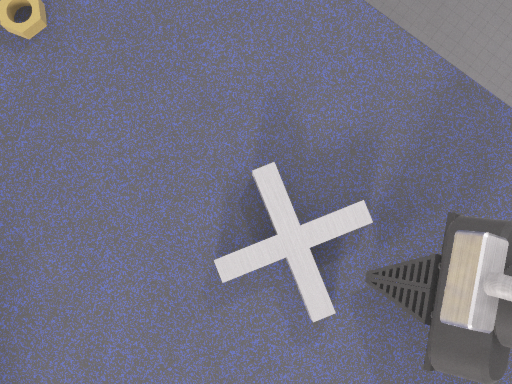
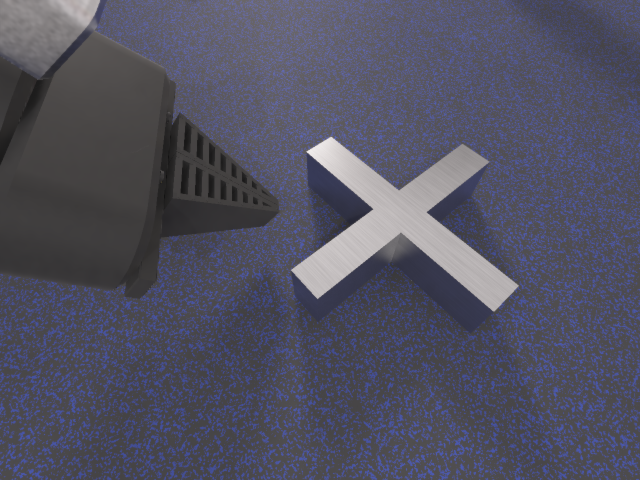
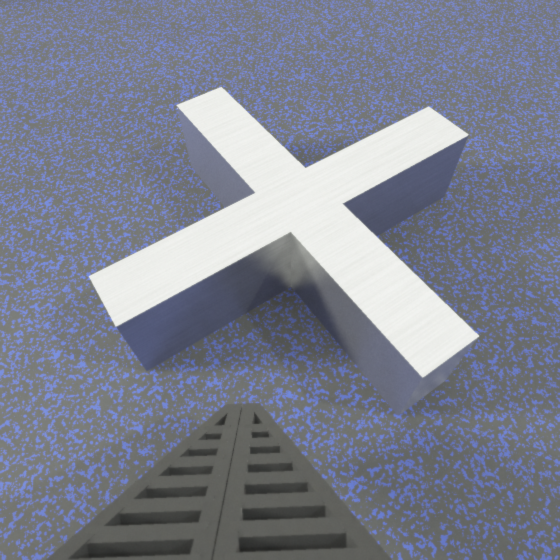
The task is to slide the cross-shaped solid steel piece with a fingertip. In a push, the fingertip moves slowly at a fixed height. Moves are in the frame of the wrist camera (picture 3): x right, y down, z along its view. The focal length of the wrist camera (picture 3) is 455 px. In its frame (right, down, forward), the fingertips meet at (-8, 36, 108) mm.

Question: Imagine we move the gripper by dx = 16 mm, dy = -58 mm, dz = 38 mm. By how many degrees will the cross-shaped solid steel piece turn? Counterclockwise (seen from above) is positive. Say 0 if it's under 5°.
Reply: 0

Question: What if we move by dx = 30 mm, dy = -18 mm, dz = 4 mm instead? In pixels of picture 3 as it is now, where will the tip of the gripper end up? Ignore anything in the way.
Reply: (366, 351)
